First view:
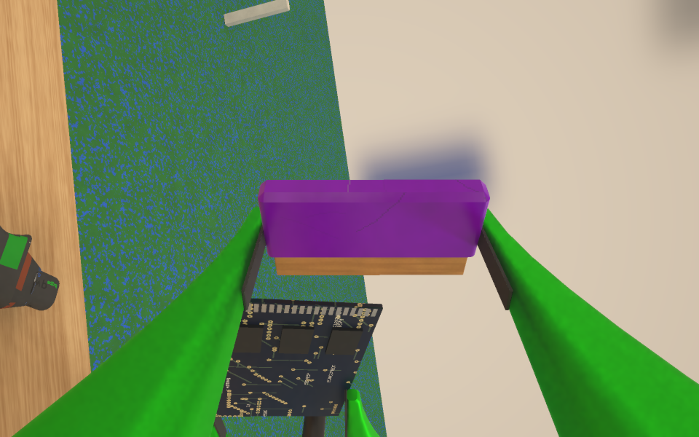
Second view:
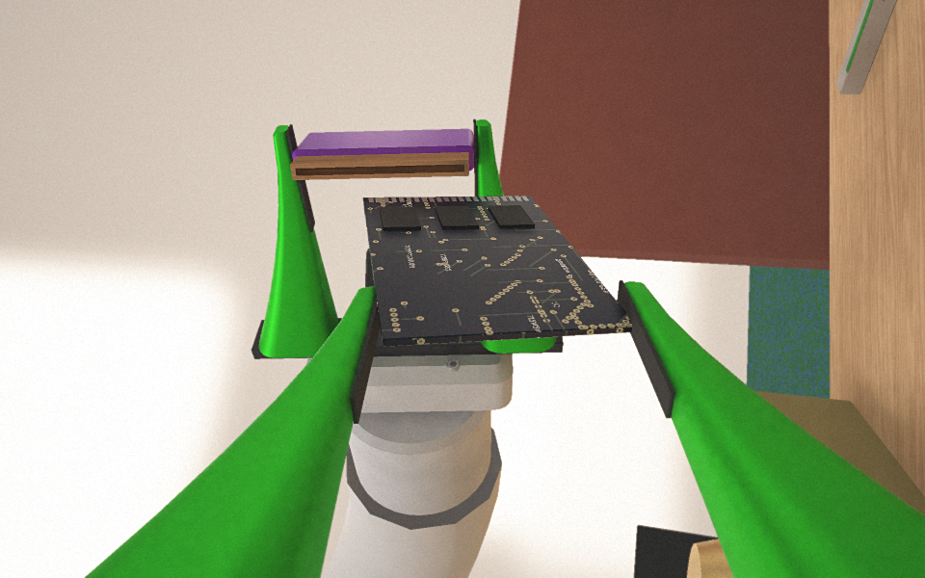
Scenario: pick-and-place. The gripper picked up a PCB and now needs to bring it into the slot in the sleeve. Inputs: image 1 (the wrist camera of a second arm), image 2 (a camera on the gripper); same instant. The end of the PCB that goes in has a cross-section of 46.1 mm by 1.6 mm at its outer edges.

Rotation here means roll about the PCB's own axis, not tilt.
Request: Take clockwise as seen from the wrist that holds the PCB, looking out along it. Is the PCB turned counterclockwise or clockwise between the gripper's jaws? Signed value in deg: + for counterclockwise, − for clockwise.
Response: -5
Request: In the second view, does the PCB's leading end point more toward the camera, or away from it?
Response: away
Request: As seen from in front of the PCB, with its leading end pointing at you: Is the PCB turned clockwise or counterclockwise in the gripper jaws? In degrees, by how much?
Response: 5° counterclockwise
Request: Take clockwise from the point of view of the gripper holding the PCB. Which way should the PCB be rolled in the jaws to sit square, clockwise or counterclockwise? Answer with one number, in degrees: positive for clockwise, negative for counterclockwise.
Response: -5
